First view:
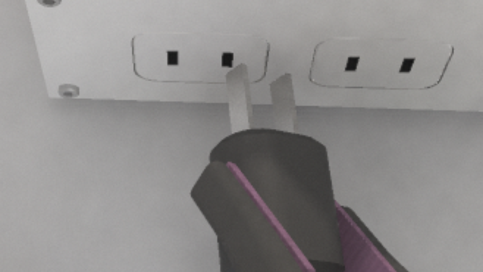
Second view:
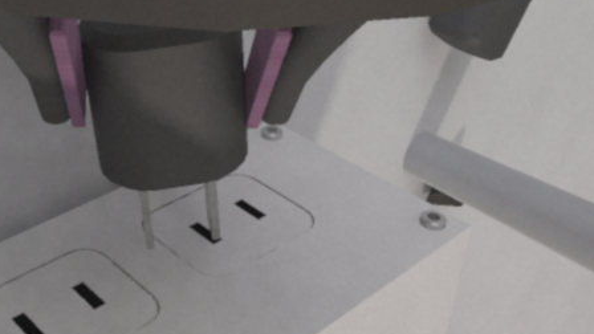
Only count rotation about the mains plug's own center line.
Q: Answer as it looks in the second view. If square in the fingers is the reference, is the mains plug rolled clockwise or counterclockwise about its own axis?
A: counterclockwise
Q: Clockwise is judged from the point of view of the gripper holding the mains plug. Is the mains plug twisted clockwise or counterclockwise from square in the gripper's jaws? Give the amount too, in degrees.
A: counterclockwise, 7°
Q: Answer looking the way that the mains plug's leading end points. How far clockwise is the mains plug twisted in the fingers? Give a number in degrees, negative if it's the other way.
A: -7
